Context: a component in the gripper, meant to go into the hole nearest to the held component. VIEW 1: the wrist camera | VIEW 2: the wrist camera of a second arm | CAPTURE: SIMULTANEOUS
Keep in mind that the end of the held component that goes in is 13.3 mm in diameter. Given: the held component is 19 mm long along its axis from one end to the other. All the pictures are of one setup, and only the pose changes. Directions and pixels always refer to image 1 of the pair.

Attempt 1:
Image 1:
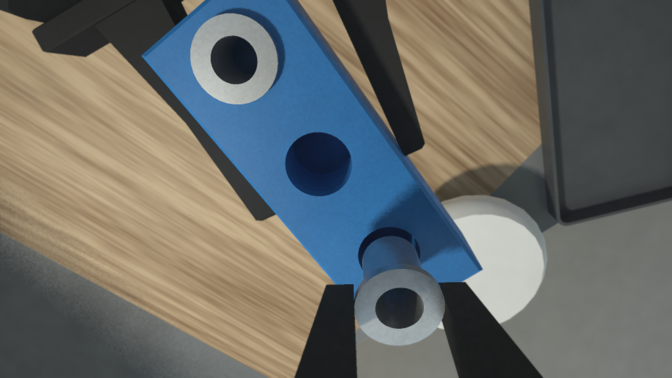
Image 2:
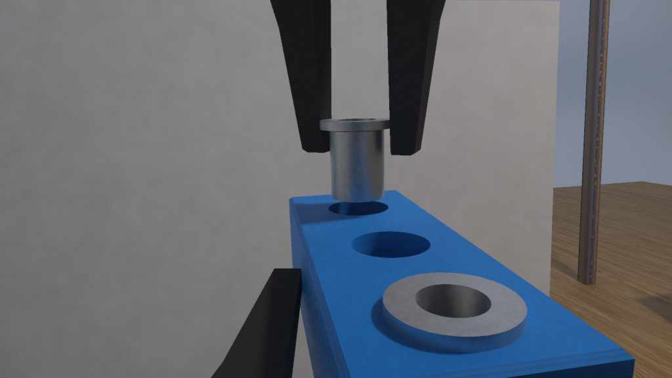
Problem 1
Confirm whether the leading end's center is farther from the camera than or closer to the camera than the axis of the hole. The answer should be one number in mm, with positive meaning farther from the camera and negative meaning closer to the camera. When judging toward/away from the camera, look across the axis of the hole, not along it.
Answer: 0
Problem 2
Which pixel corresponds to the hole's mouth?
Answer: (389, 255)

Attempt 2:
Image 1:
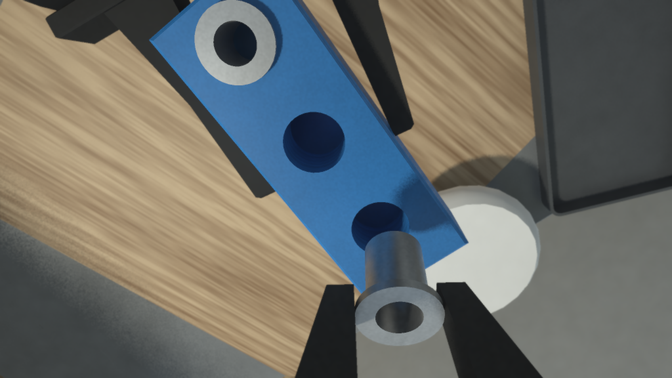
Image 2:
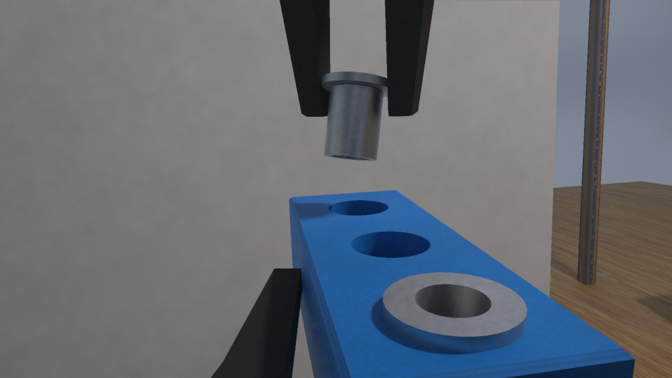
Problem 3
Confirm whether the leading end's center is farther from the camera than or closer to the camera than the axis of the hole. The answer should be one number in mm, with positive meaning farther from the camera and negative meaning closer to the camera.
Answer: 1
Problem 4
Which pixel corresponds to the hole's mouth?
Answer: (380, 228)

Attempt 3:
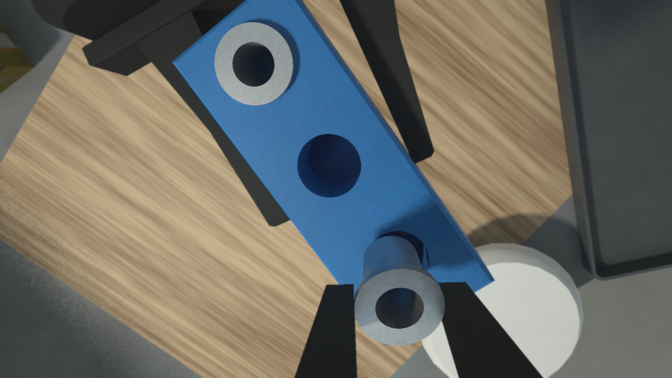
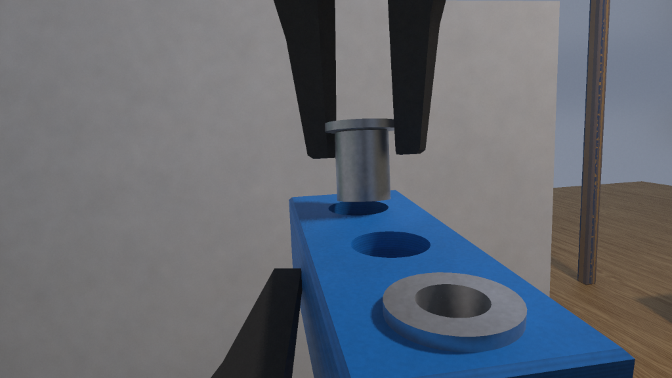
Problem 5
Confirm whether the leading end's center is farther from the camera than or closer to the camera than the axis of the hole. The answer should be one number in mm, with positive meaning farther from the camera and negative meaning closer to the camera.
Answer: -1
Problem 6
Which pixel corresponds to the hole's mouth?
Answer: (397, 260)

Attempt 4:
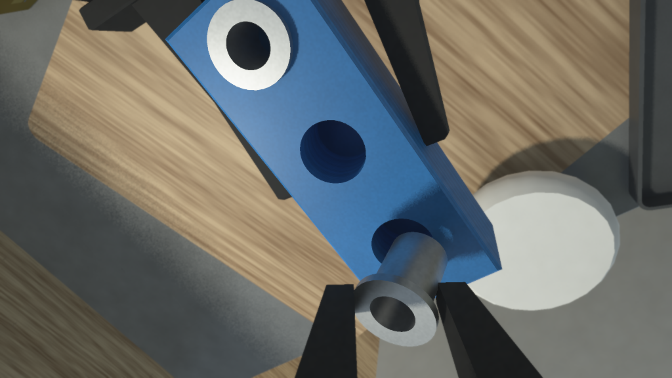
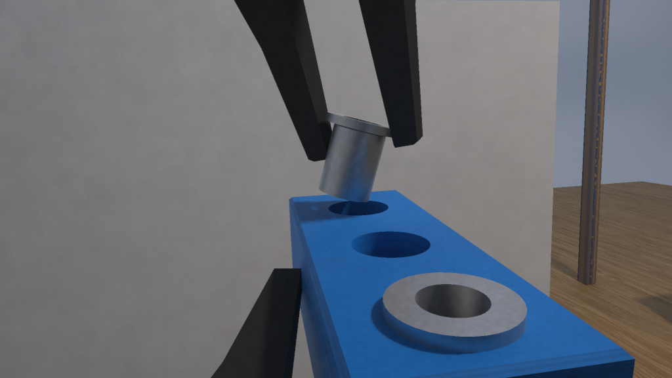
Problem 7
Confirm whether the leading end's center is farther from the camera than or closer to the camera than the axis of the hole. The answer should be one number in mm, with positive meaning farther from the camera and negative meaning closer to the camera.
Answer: 0
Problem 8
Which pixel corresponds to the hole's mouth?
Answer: (402, 246)
